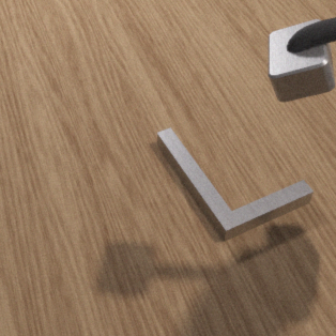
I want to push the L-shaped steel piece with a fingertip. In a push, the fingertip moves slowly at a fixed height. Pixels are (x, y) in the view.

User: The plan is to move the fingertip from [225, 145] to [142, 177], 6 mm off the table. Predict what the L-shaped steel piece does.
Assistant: It slides, and turns counterclockwise by about 35° (seen from above).
